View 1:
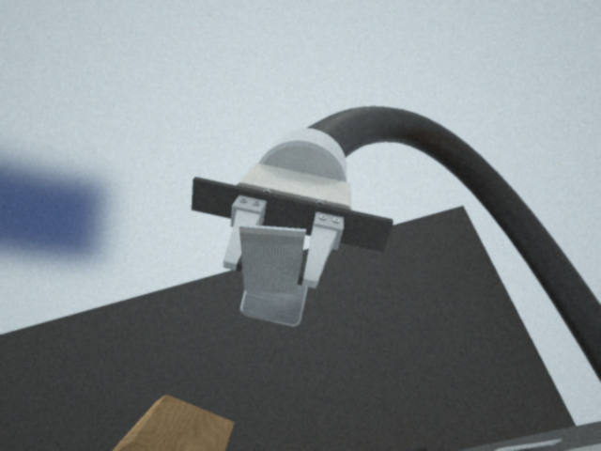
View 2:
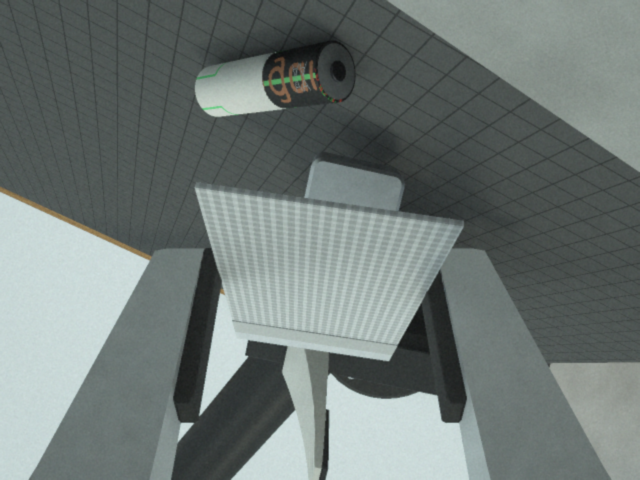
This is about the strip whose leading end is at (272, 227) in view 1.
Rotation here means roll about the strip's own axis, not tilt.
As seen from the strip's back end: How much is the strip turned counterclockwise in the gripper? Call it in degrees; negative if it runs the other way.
-8
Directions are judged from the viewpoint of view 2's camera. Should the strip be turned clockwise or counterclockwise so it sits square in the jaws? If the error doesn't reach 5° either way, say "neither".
Counterclockwise
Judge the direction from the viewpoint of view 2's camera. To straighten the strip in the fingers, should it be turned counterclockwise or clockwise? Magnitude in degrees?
8° counterclockwise
